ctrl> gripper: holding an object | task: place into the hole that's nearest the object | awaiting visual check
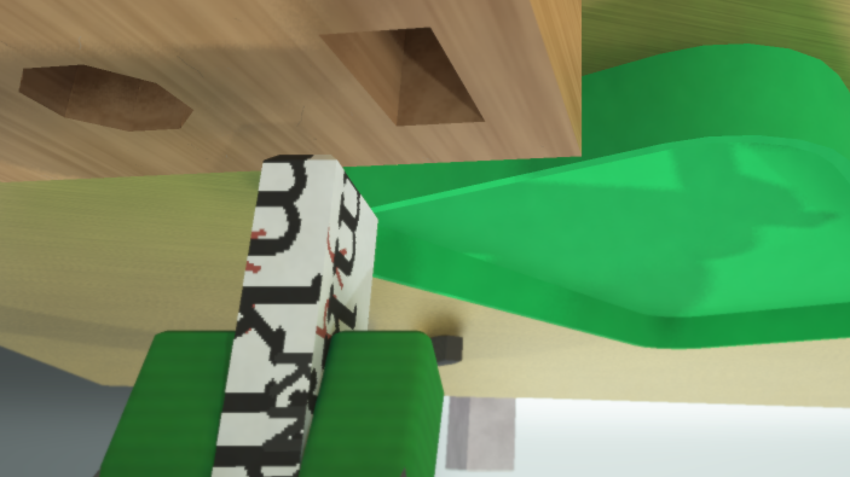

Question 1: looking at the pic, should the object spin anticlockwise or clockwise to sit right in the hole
anticlockwise
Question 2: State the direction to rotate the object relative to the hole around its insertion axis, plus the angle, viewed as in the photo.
counterclockwise, 8°
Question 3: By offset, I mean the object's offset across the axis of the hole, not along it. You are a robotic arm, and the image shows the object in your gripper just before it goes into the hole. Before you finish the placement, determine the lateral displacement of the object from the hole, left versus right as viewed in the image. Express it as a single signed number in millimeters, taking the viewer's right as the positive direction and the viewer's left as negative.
-7 mm
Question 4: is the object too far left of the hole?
yes
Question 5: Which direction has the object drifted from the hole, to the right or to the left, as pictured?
It has drifted to the left.
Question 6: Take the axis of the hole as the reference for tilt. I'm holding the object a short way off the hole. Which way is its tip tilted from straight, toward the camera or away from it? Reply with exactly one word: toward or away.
away
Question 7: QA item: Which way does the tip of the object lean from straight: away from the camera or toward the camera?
The tip leans 2° away from the camera.
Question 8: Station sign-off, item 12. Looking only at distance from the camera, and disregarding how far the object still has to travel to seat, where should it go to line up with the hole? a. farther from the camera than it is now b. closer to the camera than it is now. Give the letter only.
b
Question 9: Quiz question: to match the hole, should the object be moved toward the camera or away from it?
Toward it
